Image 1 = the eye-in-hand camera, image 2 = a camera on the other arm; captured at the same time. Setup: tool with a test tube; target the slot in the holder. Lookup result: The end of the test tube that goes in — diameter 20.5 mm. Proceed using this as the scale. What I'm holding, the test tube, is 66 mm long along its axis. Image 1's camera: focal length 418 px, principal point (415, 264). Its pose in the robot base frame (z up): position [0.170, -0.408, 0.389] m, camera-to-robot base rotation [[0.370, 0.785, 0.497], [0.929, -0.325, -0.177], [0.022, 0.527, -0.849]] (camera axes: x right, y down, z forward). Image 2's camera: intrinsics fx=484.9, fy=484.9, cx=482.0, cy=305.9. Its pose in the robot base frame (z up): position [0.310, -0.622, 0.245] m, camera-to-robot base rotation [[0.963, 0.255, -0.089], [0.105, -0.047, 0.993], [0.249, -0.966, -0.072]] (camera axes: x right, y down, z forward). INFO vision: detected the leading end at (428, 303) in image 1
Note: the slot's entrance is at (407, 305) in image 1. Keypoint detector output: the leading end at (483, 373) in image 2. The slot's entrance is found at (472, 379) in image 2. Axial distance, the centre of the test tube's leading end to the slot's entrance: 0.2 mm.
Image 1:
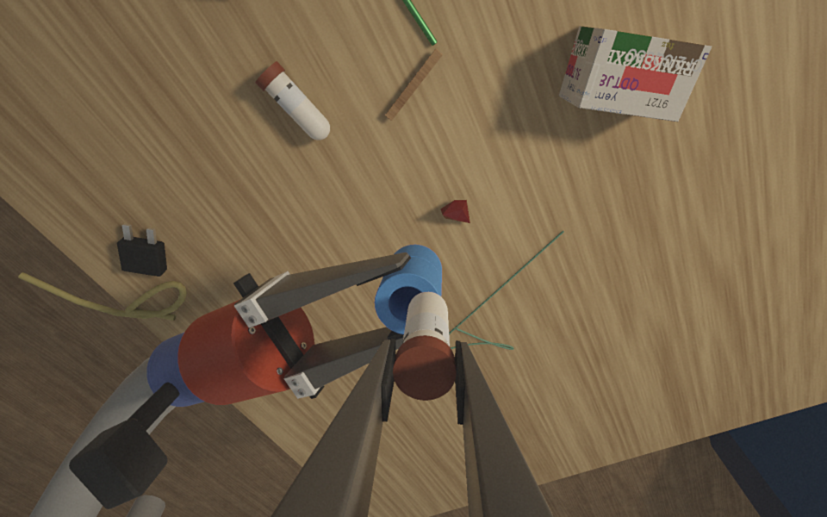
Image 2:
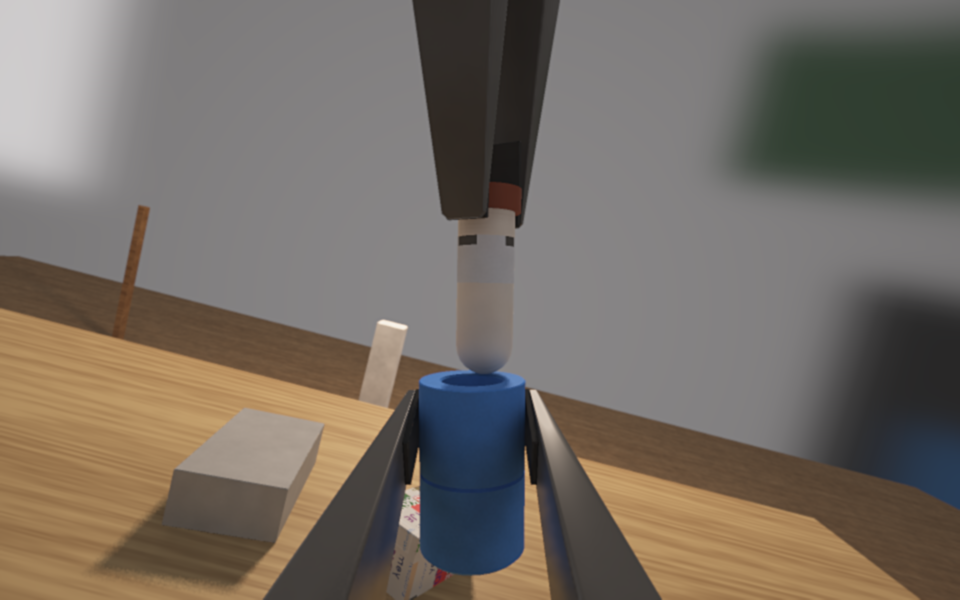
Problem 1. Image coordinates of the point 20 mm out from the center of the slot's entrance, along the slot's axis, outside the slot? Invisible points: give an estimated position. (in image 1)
(403, 321)
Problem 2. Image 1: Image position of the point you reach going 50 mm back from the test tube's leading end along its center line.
(425, 352)
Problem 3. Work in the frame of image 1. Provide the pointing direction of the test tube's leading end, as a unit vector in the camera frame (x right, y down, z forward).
[0.05, -0.32, 0.94]
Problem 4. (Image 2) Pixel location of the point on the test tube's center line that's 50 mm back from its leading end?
(486, 235)
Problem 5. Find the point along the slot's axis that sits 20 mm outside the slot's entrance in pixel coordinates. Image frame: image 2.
(472, 321)
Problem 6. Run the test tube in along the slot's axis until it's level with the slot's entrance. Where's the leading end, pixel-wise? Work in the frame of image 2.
(483, 373)
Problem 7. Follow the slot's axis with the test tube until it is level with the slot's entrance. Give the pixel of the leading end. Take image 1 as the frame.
(428, 303)
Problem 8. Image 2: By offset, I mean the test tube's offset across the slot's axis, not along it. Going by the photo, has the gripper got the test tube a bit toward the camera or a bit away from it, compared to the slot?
A bit away from the camera, 10.6 mm.
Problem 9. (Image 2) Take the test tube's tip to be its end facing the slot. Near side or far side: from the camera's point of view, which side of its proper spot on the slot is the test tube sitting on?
Far side
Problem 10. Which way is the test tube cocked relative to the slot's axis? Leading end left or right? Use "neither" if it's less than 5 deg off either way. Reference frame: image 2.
neither
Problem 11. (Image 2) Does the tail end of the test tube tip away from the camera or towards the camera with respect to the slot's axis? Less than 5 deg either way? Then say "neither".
neither
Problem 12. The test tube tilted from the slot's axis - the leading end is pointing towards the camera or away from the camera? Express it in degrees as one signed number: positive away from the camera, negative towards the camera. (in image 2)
-1
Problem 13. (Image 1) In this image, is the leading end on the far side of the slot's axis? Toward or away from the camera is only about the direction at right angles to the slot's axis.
No
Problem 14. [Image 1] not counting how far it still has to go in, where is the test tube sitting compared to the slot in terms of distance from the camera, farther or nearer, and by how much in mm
nearer, 3.0 mm
